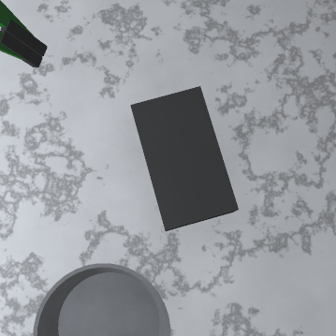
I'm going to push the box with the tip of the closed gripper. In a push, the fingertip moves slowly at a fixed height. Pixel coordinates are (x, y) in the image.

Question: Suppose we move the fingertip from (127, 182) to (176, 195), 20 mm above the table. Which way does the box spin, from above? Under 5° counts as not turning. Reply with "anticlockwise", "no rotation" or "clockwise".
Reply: anticlockwise
